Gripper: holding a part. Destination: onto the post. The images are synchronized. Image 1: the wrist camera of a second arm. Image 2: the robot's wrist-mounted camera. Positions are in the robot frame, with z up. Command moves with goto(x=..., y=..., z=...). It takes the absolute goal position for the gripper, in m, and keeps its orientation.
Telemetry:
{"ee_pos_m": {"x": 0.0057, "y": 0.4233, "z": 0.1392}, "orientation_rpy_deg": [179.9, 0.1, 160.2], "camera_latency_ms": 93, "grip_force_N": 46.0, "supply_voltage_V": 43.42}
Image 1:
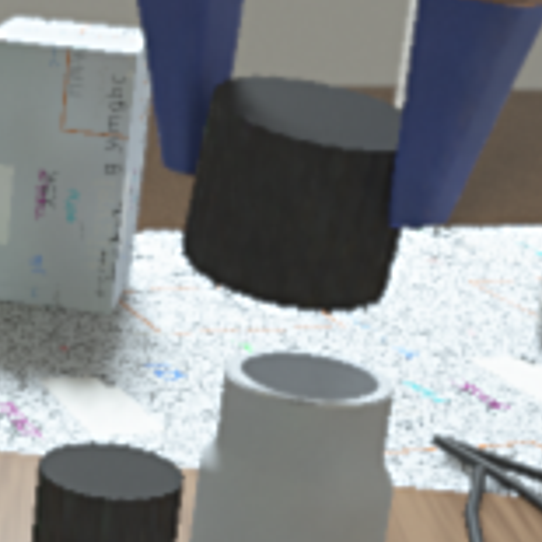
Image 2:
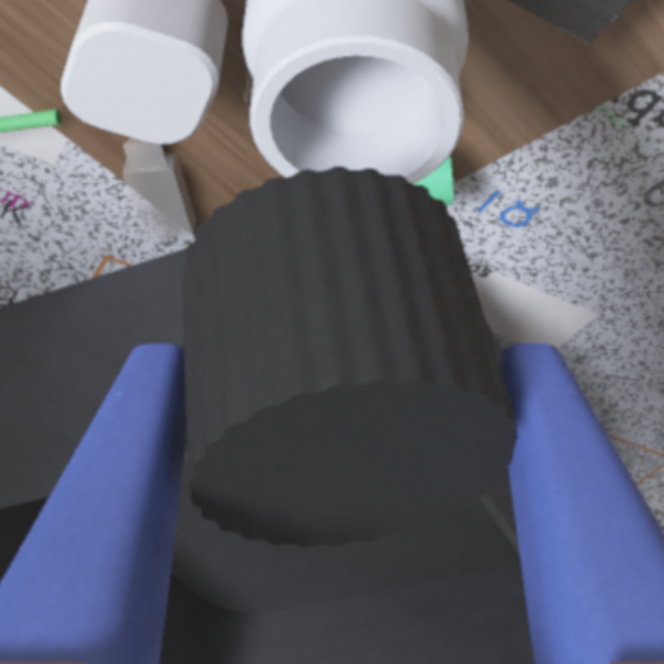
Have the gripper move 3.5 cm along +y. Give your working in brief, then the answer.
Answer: Now at {"x": 0.0057, "y": 0.4233, "z": 0.1392}
Move by {"x": 0.0000, "y": 0.0350, "z": 0.0000}
x: 0.0057 + 0.0000 = 0.0057
y: 0.4233 + 0.0350 = 0.4583
z: 0.1392 + 0.0000 = 0.1392
=> goto(x=0.0057, y=0.4583, z=0.1392)
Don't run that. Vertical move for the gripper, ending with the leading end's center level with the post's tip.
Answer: goto(x=0.0057, y=0.4233, z=0.1193)
